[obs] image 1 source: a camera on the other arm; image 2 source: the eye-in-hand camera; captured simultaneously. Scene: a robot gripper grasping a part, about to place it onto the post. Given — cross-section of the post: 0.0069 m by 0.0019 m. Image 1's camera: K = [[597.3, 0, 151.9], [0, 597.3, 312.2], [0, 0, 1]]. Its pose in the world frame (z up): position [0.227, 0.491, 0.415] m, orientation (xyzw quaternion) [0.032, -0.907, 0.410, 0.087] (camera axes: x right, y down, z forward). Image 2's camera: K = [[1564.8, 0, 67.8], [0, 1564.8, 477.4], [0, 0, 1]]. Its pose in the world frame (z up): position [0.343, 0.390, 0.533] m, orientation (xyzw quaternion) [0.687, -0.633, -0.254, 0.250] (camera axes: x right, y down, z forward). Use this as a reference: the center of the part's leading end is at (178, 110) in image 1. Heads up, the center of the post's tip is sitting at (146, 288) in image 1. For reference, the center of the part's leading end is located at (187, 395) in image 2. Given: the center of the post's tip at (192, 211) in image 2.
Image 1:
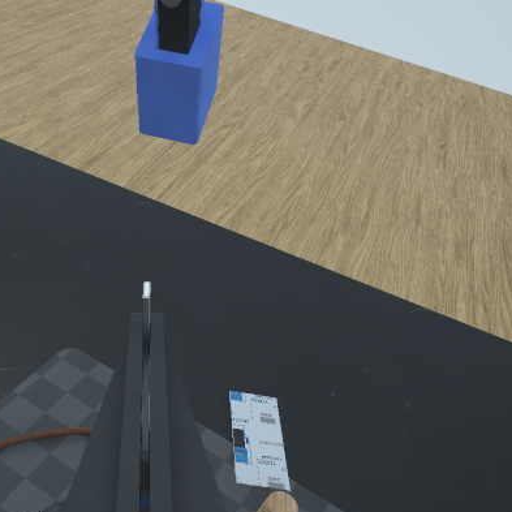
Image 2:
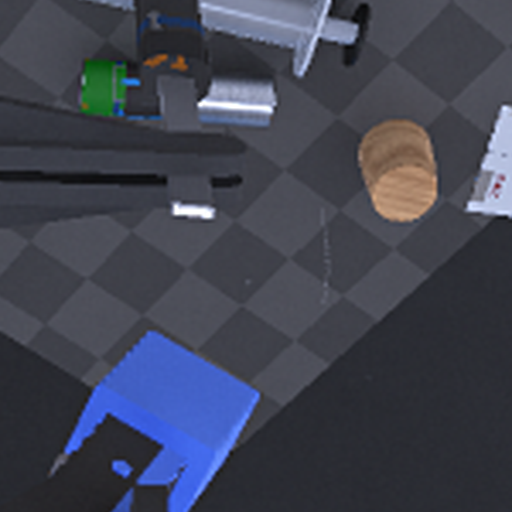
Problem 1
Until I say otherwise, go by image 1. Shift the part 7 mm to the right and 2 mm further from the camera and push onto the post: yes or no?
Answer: No. That move goes the wrong way. Tilt the part's back end 22 degrees further from the camera, pivoting on its leading end. Roll it 16 degrees anticlockwise, as seen from its back end. Move the part 7 mm to the left and 2 mm further from the camera. Then push it straight on.
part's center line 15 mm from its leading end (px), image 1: (180, 49)
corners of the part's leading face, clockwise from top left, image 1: (162, 76), (217, 87), (196, 146), (138, 134)
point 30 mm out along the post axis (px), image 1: (147, 189)
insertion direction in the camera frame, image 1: [-0.01, 0.75, 0.66]
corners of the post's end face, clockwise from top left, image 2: (173, 205), (212, 210), (211, 218), (172, 213)
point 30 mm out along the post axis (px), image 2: (202, 291)
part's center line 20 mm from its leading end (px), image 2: (136, 457)
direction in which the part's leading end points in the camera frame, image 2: [0.38, -0.43, 0.82]
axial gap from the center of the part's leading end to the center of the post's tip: 50 mm
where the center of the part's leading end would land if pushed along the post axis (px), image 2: (173, 247)
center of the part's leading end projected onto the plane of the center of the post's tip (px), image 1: (171, 294)
